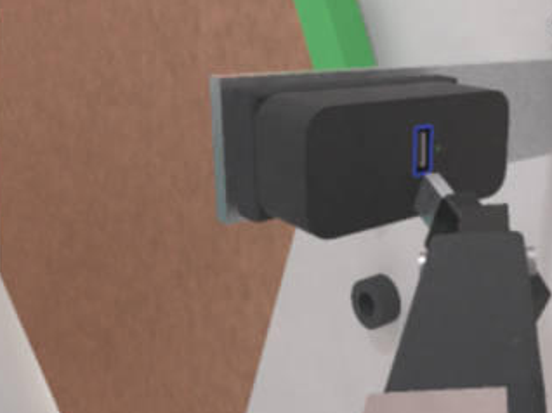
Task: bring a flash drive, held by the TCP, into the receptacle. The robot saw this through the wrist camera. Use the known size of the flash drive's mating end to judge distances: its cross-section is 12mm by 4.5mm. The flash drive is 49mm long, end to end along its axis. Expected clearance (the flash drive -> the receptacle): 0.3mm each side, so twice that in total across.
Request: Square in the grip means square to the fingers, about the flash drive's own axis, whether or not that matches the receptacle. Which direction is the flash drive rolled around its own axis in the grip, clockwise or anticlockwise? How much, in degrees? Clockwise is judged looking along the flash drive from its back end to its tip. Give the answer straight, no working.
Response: Clockwise, 12.0°

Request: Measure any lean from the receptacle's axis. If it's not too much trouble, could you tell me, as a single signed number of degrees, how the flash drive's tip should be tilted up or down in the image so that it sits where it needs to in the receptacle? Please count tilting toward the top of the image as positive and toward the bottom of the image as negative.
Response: -26.3°

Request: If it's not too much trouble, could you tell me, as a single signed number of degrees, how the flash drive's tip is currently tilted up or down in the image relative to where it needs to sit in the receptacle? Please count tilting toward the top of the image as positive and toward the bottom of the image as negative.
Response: +26.3°

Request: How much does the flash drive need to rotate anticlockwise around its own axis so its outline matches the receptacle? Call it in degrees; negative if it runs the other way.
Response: +0.4

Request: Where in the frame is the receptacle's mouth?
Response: [422, 150]

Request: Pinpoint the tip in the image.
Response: [425, 190]

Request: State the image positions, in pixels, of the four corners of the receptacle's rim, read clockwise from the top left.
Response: [416, 129], [430, 127], [429, 171], [415, 173]

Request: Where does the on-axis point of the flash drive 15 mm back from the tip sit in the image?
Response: [452, 225]

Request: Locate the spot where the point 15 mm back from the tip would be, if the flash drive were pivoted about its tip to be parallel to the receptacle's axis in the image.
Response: [463, 202]

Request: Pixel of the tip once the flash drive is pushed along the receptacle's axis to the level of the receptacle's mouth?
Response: [417, 187]

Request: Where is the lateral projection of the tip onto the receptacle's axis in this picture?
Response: [430, 152]
